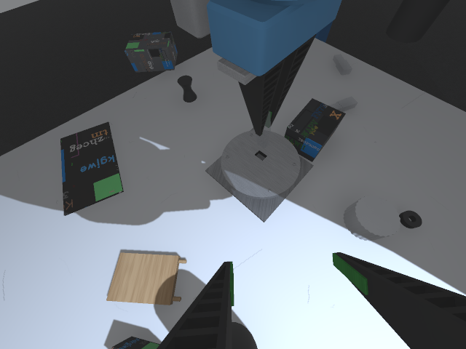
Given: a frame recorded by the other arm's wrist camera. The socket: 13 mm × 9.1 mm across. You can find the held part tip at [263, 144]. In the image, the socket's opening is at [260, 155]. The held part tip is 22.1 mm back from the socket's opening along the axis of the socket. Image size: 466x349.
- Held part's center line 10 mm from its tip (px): [262, 138]
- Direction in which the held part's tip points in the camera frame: [0.17, 0.58, 0.79]
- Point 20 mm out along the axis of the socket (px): [262, 146]
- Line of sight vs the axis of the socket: 33°
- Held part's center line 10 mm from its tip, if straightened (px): [264, 139]
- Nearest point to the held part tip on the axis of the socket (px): [262, 145]
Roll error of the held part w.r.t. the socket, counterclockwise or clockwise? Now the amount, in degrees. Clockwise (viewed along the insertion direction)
Unclear from this view: somewhere between 9° clockwise and 20° counterclockwise. I'd look again from closer, or from another side.
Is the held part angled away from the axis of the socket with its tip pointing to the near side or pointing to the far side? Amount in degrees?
7° to the near side
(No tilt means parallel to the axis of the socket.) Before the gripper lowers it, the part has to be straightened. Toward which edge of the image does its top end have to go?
Right
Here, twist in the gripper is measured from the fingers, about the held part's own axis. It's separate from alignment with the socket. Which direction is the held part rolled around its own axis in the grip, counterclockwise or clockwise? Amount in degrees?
Unclear from this view: probably between 6° clockwise and 24° counterclockwise. I'd look again from closer, or from another side.
